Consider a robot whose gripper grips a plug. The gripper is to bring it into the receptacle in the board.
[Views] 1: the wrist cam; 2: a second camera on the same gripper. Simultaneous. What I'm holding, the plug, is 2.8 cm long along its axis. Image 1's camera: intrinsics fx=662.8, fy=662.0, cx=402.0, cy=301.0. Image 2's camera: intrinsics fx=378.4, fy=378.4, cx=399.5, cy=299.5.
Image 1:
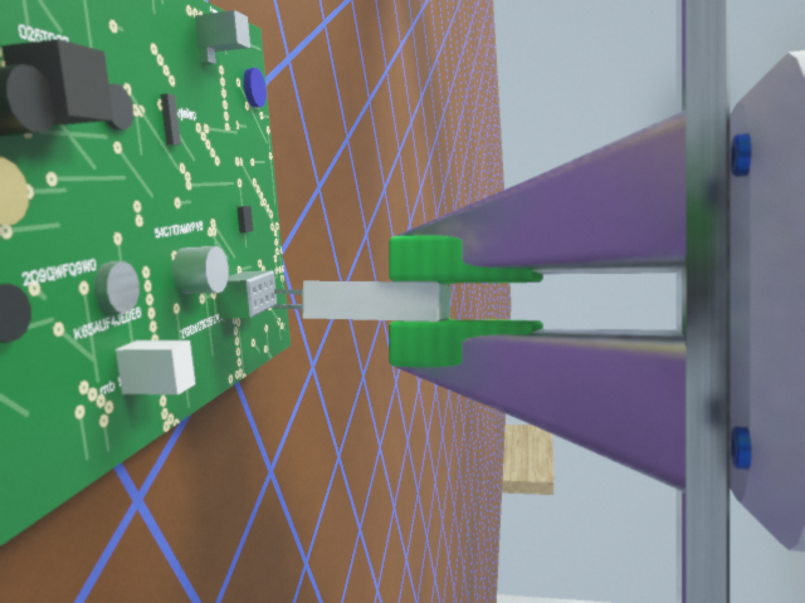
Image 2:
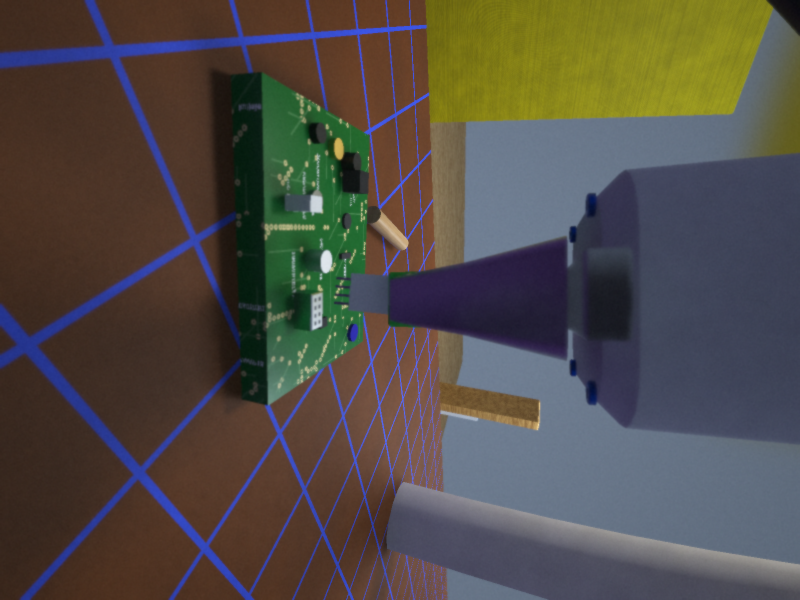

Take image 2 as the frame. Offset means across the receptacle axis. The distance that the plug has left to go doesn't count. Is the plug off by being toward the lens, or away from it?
Toward the lens, 1.6 mm.
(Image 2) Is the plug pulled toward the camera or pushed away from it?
pulled
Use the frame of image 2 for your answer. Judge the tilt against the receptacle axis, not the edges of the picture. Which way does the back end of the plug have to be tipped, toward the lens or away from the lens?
Away from the lens
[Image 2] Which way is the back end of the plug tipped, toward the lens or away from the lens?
Toward the lens
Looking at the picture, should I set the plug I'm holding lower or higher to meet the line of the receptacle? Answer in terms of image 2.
lower
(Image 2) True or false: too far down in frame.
False
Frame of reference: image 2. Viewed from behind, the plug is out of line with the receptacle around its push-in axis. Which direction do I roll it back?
Counterclockwise
